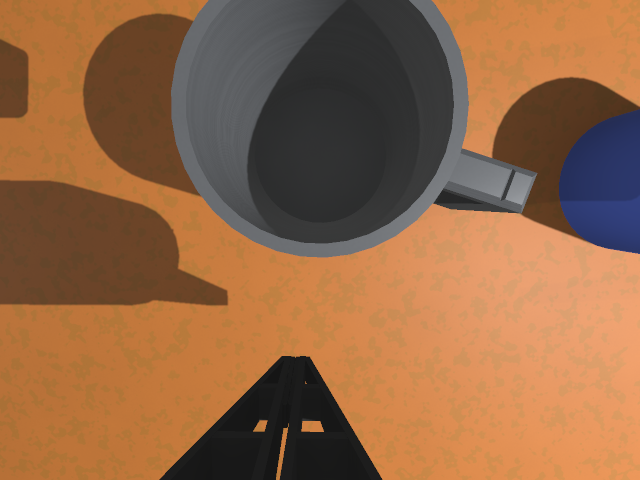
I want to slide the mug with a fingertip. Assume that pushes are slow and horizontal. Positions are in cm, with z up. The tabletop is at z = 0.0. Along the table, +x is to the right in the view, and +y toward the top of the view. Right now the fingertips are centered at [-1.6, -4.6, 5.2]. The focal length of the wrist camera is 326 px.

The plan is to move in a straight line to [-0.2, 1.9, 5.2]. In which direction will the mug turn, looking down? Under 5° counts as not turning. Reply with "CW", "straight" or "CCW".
straight

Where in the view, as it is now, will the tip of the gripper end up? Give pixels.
[335, 185]

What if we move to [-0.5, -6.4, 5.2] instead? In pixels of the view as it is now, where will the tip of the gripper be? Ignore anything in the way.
[325, 410]

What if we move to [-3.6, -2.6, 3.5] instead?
[251, 299]

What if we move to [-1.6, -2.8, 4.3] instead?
[297, 311]

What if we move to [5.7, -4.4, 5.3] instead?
[496, 362]

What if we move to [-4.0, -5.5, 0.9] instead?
[255, 339]

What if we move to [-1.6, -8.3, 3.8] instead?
[299, 431]

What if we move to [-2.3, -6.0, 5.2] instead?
[276, 401]
